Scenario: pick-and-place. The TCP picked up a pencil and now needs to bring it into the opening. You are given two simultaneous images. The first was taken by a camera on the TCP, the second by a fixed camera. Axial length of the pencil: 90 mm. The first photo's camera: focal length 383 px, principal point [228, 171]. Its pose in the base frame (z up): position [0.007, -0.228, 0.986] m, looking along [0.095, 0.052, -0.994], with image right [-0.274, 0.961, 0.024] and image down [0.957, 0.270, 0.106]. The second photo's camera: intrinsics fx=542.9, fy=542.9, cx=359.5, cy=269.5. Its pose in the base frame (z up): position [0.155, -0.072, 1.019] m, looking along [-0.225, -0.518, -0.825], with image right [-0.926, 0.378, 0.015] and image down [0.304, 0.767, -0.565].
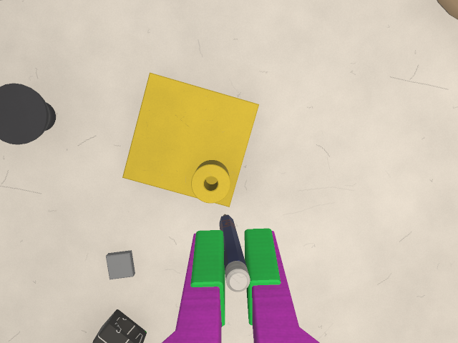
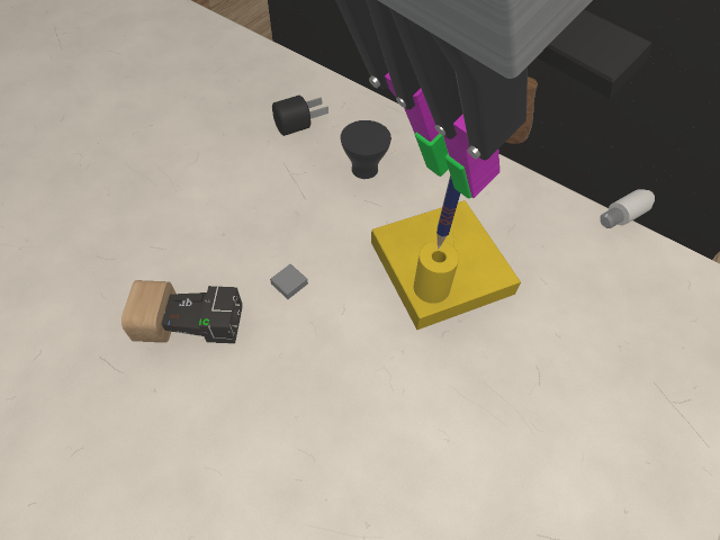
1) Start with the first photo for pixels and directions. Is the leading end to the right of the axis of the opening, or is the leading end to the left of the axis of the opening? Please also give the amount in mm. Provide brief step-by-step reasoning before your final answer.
Leading end at [224, 214], opening at [210, 184]
Gap along the axis ≈ 25.8 mm
Pushed straight in, it lands at [224, 205]
Its miss has a component of 13.4 px to the right
Scale that way ≈ 1.7 px/mm
Offset = 13.4 / 1.7 = 7.9 mm
So: Right, 7.9 mm

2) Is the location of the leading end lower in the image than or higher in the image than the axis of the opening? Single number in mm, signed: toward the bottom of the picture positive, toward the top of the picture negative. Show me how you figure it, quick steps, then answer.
Leading end at [224, 214], opening at [210, 184]
Gap along the axis ≈ 25.8 mm
Pushed straight in, it lands at [224, 205]
Its miss has a component of 21.2 px toward the bottom of the picture
Scale that way ≈ 1.67 px/mm
Offset = 21.2 / 1.67 = 12.7 mm
So: 12.7
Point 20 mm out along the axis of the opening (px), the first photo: [209, 189]
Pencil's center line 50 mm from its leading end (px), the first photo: [230, 242]
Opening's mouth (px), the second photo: [439, 256]
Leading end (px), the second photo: [438, 248]
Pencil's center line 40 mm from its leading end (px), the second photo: [451, 199]
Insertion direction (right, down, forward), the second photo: [-0.01, 0.56, 0.83]
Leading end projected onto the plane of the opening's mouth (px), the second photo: [432, 276]

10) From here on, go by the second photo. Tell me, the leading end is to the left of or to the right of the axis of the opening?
Left
